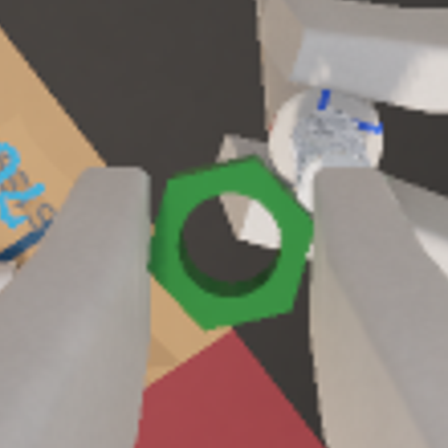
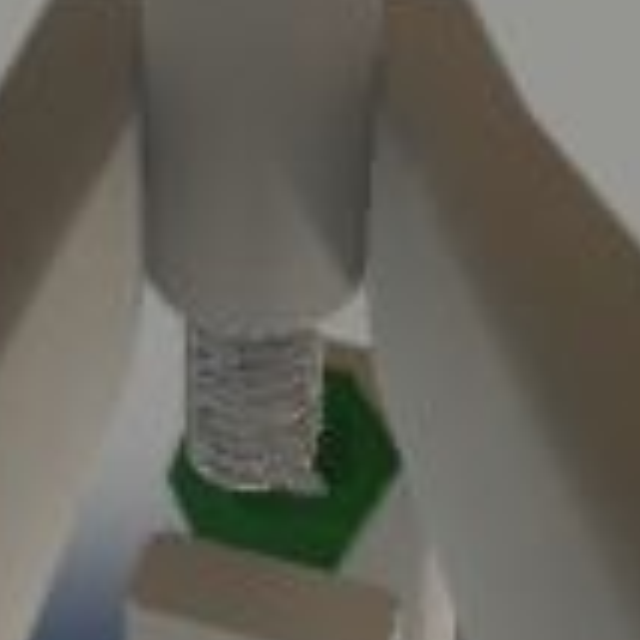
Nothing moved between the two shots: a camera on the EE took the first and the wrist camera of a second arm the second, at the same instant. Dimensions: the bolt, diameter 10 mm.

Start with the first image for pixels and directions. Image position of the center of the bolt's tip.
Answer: (337, 190)

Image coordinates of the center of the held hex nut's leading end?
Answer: (231, 233)

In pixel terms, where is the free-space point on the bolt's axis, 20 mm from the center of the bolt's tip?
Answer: (353, 263)

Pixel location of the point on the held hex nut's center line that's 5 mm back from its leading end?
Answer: (230, 240)

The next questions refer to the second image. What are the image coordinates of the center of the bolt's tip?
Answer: (251, 441)

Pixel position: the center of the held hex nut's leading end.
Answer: (299, 435)

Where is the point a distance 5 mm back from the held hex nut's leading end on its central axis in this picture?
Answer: (282, 473)

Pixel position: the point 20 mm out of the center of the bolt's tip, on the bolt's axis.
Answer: (246, 632)

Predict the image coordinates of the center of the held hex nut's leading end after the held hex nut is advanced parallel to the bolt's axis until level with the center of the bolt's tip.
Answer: (303, 326)

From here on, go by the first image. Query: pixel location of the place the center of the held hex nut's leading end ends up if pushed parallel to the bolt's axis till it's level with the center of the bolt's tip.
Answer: (231, 192)

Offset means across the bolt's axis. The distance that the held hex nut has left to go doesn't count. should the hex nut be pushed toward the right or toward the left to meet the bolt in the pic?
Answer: toward the right

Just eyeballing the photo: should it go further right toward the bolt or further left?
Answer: It should go further right.

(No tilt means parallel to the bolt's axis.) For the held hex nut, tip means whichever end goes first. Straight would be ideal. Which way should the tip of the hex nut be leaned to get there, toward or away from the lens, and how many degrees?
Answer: Toward the lens, 16°

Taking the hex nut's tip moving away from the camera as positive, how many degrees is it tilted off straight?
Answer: 16°
